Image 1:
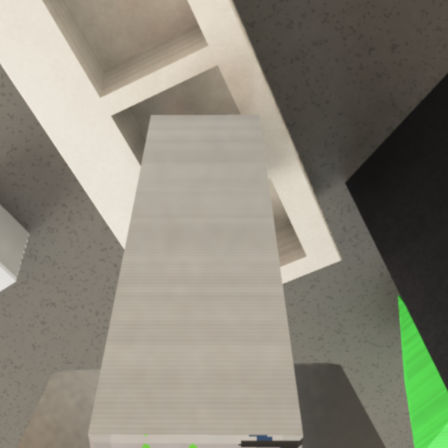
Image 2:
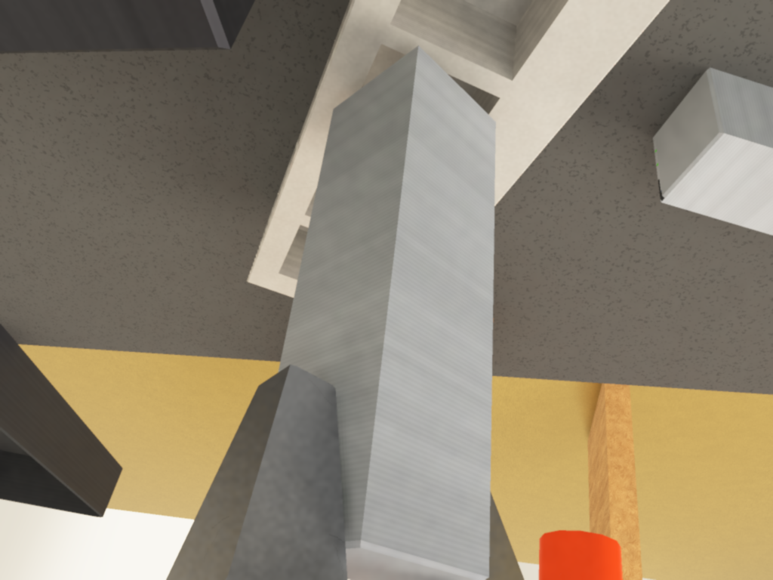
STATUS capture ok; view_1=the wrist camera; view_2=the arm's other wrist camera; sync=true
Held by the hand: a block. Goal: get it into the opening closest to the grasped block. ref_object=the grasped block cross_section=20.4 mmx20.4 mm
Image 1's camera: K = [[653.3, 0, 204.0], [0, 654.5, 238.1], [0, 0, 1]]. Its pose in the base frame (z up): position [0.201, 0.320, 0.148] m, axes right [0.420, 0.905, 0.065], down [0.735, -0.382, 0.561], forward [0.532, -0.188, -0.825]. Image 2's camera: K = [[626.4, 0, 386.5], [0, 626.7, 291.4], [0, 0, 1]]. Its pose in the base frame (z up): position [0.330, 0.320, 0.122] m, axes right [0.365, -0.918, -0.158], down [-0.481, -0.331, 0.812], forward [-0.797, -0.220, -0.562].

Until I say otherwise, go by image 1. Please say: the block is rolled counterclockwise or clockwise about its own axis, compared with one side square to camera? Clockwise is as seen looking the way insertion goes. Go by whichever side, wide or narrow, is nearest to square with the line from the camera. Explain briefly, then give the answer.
Across its tip, its midline runs from x=156, y=162 to x=254, y=161
Square to the camera, that would run from x=156, y=160 to x=254, y=163
So it's rolled about 2° counterclockwise
=> Counterclockwise
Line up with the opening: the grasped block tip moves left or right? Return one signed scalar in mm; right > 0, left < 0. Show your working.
Tip at x=205, y=162, opening at x=189, y=139
Gap along the axis ≈ 3.9 mm
Pushed straight in, it lands at x=204, y=153
Its miss has a component of 13.4 px right
Scale that way ≈ 4.97 px/mm
Offset = 13.4 / 4.97 = 2.7 mm
=> -2.7
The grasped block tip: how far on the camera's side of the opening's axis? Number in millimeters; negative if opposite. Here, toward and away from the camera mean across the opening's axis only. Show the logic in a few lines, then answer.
Image 1: tip at x=205, y=162, opening at x=189, y=139
Image 2: tip at x=414, y=113, opening at x=415, y=118
Let g be the gap along the axis, d the offset away from image 1's camera, and s the offset to the right in image 1
s ≈ 2.7 mm
In image 1 it looks 4.7 mm out along the axis: 0.43 g + 0.9 d - 0.02 s = 4.7
In image 2 it looks -0.8 mm out along the axis: 0.64 g - 0.64 d - 0.42 s = -0.8
Solving: g = 3.9 mm, d = 3.4 mm
=> -3.4
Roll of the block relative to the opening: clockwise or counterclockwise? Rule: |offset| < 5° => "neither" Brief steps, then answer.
Across its tip, its midline runs from x=156, y=162 to x=254, y=161
Matched to the opening, that would run from x=162, y=179 to x=250, y=143
So it's rolled about 24° clockwise
=> Clockwise
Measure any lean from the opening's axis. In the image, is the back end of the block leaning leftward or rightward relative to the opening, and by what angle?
Leftward, 4°
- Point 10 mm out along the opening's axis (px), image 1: x=191, y=163
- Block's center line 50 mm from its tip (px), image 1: x=201, y=336
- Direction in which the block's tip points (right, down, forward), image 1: [0.01, -0.57, 0.82]
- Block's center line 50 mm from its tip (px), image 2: x=385, y=370
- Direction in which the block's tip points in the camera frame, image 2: [0.10, -0.85, 0.52]
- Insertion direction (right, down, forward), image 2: [0.16, -0.81, 0.56]
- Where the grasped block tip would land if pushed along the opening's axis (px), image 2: x=417, y=99
